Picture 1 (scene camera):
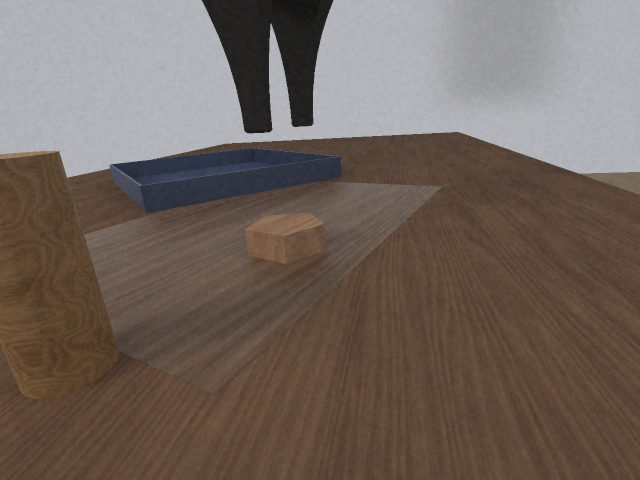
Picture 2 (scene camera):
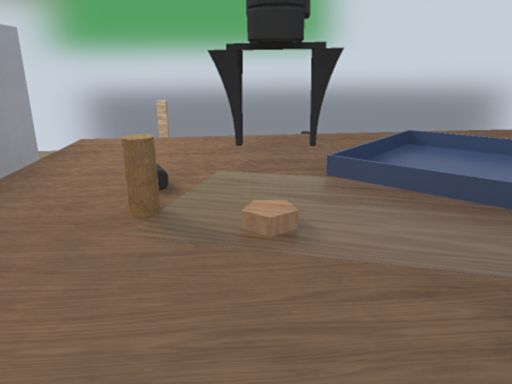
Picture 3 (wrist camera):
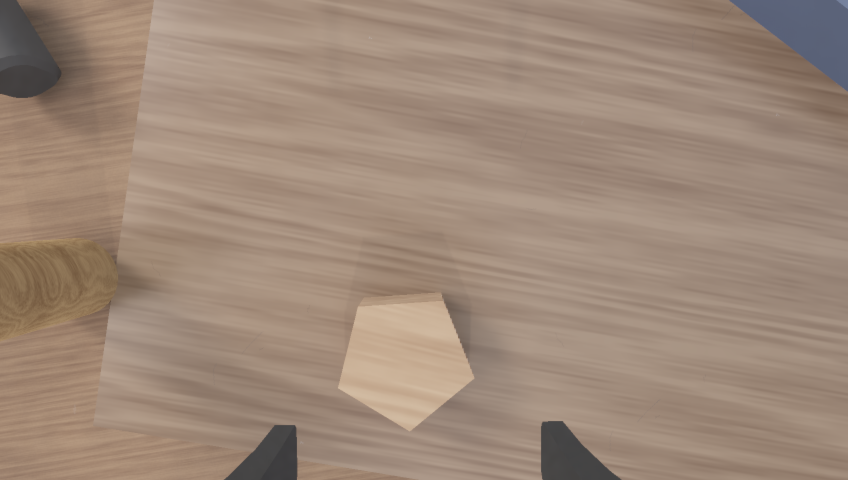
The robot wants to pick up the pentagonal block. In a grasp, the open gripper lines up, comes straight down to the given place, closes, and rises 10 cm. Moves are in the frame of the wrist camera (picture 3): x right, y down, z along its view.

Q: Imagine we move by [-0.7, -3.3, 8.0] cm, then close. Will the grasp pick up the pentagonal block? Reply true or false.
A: true

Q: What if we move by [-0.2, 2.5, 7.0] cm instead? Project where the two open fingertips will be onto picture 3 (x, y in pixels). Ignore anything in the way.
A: [337, 433] and [493, 431]

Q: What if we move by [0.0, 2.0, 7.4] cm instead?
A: [345, 418] and [498, 416]

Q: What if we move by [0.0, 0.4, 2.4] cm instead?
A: [317, 430] and [522, 427]

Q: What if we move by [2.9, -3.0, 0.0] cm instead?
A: [403, 340] and [647, 337]

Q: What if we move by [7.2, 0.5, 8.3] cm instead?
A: [504, 376] and [649, 374]
